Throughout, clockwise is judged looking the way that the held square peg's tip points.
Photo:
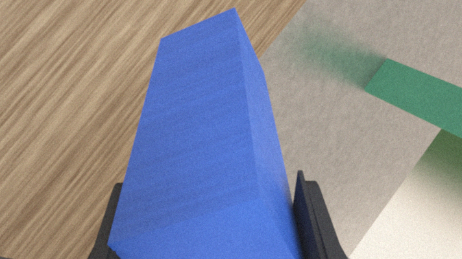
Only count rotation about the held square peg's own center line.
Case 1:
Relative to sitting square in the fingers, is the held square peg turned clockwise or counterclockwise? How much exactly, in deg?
counterclockwise, 23.7°
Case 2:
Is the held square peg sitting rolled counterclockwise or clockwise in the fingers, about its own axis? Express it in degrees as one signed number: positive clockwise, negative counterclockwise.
-23.7
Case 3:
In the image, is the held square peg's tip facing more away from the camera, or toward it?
away
